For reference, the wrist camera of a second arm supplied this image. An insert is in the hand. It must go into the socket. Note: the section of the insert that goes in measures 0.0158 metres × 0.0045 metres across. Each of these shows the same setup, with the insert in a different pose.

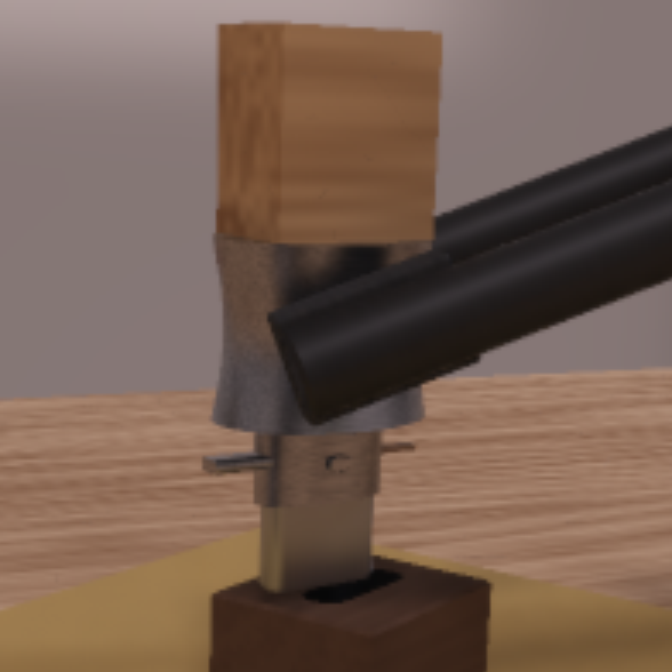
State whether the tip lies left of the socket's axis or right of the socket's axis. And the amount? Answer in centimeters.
Left, 0.49 cm
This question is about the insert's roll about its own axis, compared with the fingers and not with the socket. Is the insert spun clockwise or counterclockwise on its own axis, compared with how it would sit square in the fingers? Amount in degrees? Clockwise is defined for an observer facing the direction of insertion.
Counterclockwise, 22°
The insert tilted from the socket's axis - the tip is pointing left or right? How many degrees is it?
0°
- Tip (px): (315, 581)

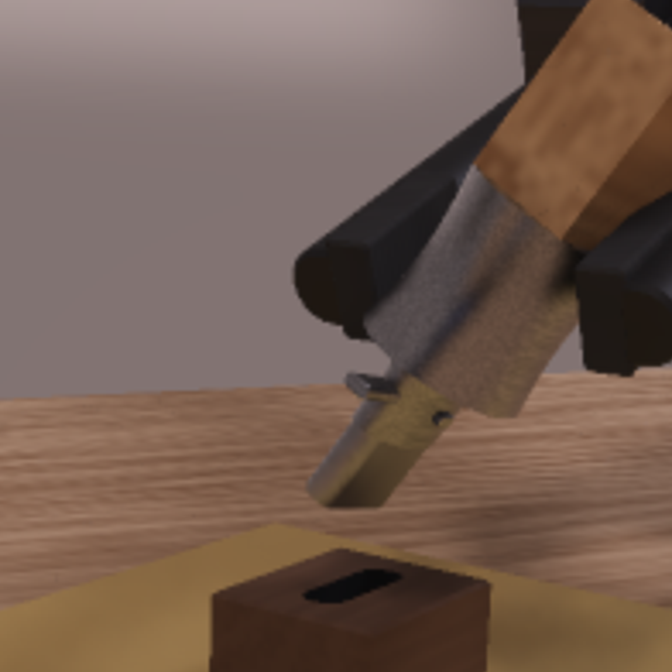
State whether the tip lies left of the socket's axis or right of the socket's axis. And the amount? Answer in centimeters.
Left, 0.17 cm
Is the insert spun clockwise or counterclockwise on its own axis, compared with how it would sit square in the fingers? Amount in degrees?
Counterclockwise, 4°
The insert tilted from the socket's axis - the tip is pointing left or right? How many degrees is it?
Left, 33°
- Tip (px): (343, 497)

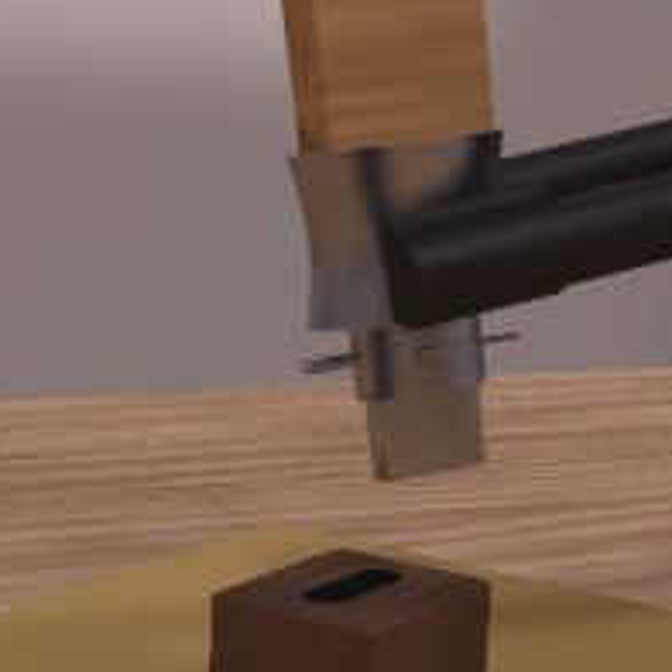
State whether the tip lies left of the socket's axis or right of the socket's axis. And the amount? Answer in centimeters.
Right, 0.94 cm
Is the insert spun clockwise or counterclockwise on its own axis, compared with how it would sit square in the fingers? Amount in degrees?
Counterclockwise, 1°
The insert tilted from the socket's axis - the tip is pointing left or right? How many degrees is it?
Right, 9°
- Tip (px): (430, 471)

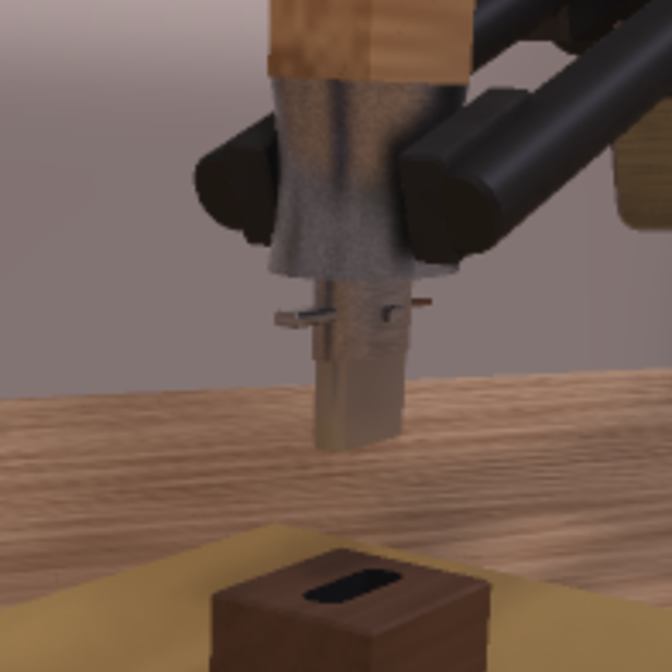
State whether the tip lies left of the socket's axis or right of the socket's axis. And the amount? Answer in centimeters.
0.00 cm
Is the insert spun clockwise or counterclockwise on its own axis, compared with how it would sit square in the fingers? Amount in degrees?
0°
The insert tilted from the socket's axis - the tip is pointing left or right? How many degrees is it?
0°
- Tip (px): (358, 441)

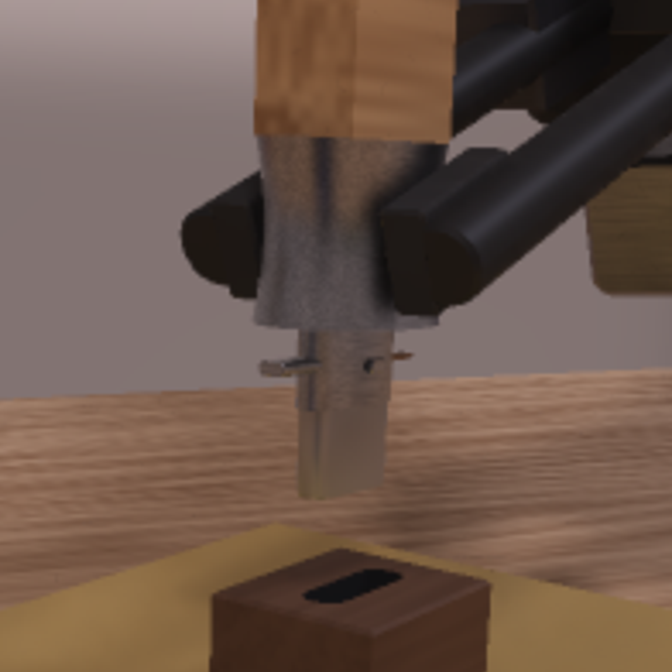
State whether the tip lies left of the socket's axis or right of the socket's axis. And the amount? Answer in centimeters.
Left, 0.20 cm
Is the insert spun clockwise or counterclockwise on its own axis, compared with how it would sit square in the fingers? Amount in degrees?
0°
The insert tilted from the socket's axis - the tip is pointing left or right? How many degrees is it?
0°
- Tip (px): (341, 490)

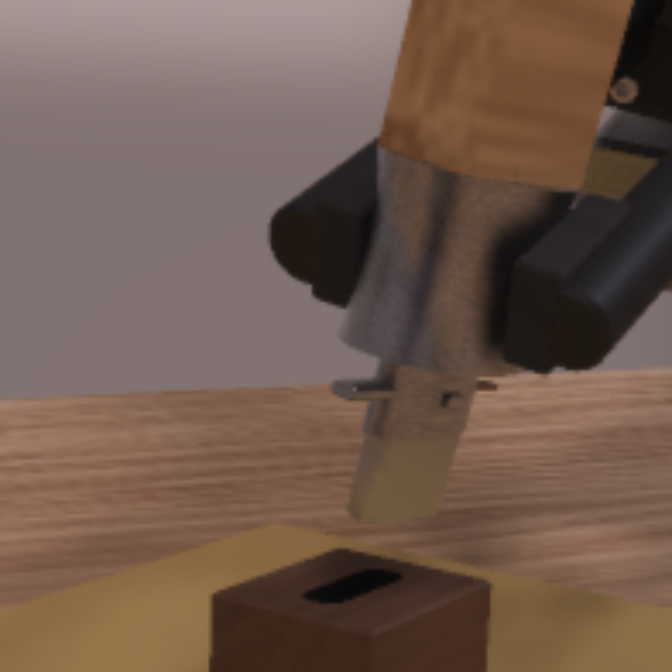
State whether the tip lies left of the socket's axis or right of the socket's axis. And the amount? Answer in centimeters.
Right, 0.46 cm
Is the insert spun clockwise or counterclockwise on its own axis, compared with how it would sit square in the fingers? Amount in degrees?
Clockwise, 15°
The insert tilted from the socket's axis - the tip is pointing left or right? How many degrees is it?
Left, 11°
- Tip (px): (393, 513)

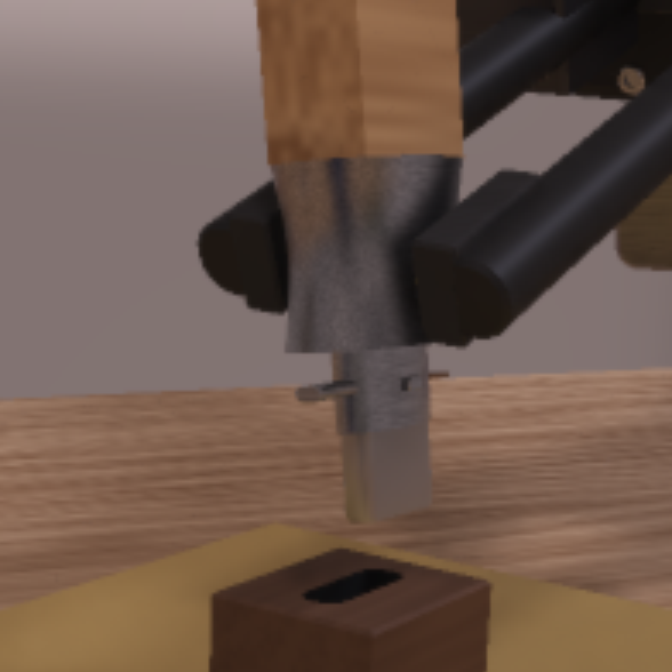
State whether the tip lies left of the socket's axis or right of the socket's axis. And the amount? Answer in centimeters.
Right, 0.43 cm
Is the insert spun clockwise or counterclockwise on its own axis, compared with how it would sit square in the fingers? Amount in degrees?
0°
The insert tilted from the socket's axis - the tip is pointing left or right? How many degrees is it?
Right, 6°
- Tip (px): (390, 513)

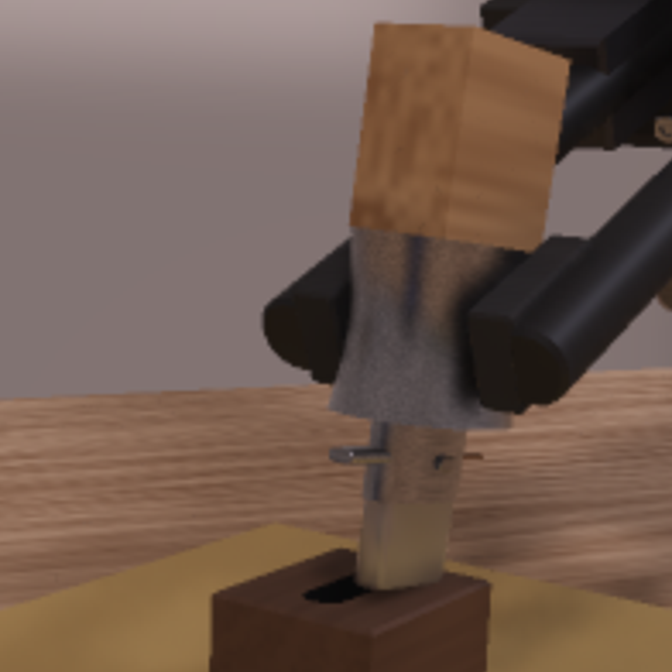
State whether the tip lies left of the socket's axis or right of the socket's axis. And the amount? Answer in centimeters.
Right, 0.57 cm
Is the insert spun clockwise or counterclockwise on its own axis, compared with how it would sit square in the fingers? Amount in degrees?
Clockwise, 3°
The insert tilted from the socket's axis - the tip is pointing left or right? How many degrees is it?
Left, 5°
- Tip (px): (398, 582)
